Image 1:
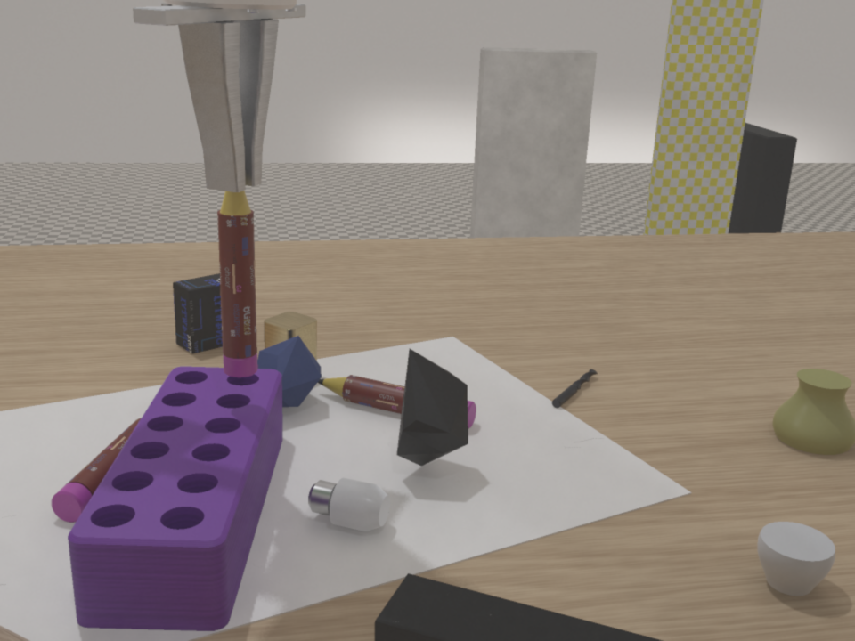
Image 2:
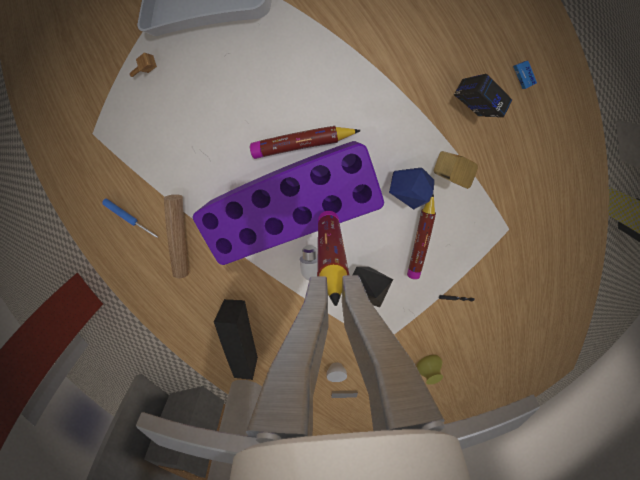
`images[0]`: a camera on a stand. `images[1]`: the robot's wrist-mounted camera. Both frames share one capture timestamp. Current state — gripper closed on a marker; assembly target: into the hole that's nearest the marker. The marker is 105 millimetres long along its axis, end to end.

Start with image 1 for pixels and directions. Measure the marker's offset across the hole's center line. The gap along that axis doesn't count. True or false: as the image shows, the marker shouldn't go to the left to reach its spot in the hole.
False

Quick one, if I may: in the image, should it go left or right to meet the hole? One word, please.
left

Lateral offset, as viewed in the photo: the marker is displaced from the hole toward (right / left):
Right

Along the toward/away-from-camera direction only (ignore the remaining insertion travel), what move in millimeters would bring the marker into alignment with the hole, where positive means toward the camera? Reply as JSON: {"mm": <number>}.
{"mm": -7.0}

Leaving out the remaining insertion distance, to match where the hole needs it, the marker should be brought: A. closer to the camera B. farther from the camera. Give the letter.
B

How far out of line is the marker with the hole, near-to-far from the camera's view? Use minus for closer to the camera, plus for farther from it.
-7.0 mm
